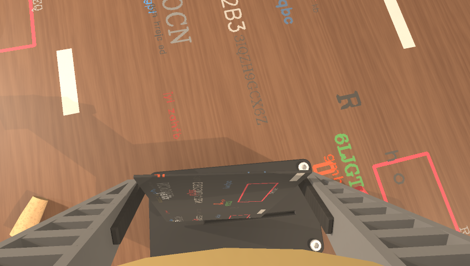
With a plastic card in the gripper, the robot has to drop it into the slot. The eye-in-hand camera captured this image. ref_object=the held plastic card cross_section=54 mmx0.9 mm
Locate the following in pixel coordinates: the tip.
[214, 218]
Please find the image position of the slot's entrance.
[250, 217]
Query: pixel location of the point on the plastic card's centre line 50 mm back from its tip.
[219, 199]
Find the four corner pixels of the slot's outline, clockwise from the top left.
[205, 220], [293, 211], [293, 213], [206, 223]
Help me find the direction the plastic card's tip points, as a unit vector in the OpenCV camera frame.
[-0.10, 0.43, 0.90]
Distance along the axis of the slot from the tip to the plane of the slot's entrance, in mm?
Unclear from nearly end-on: roughly 0 to 16 mm. A look from the side would settle it.
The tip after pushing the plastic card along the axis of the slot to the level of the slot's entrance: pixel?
[214, 218]
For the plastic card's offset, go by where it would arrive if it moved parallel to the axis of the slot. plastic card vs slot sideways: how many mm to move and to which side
21.1 mm, right
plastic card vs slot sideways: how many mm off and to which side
21.1 mm, left
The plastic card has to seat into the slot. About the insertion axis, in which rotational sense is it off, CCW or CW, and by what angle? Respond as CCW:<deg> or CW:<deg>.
CW:3
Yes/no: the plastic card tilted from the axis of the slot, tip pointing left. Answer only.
yes
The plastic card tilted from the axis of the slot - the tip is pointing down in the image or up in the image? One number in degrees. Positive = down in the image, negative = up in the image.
12
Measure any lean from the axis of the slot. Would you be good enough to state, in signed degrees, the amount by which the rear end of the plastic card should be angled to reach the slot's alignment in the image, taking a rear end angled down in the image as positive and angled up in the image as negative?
+12°
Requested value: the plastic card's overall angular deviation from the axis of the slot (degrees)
12°
